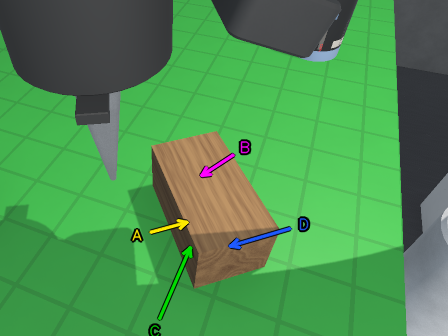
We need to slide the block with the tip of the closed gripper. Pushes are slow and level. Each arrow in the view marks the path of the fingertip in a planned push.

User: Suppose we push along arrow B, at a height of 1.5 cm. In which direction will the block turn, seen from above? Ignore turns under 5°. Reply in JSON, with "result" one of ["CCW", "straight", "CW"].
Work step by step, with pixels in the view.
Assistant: The push goes from [233, 155] to [201, 175].
In the view, it goes mostly left.
The center of mass is at [206, 204]. Projected to the push's height, it's at [205, 212].
The push's line passes above the center of mass.
Pushing left, above the center of mass, turns it counterclockwise.
Answer: {"result": "CCW"}
